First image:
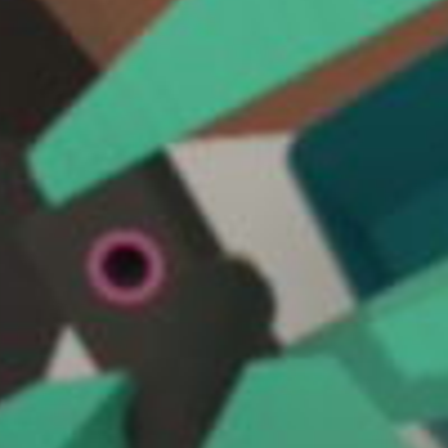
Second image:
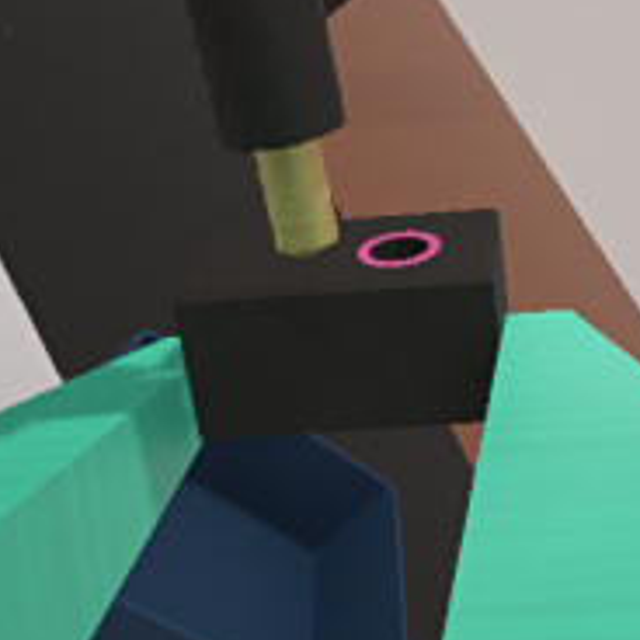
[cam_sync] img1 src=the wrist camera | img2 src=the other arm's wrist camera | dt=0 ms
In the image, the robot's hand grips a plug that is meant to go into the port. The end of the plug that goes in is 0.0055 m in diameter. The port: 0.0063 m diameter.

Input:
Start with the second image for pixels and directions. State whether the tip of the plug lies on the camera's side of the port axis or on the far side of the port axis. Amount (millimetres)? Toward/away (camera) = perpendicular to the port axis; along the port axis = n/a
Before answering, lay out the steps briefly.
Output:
The second image: tip at (309, 248), port at (399, 249)
The first image: tip at (236, 272), port at (125, 266)
Let g be the gap along the axis, d the offset away from the second image's camera, and s the offset to the right in the second image
s ≈ -8.3 mm
In the second image it looks 1.1 mm out along the axis: 0.92 g + 0.39 d + 0.02 s = 1.1
In the first image it looks -6.9 mm out along the axis: 0.32 g + 0.93 d - 0.17 s = -6.9
Solving: g = 6.0 mm, d = -11.0 mm
Answer: camera's side, 11.0 mm

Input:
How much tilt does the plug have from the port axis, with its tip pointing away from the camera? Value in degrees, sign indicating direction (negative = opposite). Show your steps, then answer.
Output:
If it were straight, the plug would be seen about 68° from end-on
It's seen about 69° from end-on
Its tail end leans 69 - 68 = 1° away from the camera, so its tip points towards the camera
Answer: -1

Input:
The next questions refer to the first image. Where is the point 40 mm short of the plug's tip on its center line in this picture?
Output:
(187, 424)

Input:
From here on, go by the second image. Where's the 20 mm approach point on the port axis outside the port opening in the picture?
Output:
(374, 56)

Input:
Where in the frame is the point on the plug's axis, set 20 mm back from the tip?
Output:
(260, 27)

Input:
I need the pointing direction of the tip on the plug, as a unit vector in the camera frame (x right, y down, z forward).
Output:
[0.14, 0.94, 0.31]

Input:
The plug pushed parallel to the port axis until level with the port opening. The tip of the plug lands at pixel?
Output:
(319, 310)

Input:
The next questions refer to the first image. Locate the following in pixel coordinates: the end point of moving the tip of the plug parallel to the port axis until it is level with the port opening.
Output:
(243, 258)

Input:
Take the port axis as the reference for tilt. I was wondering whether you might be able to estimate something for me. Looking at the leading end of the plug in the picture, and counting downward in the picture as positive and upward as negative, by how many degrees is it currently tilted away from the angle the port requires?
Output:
-4°
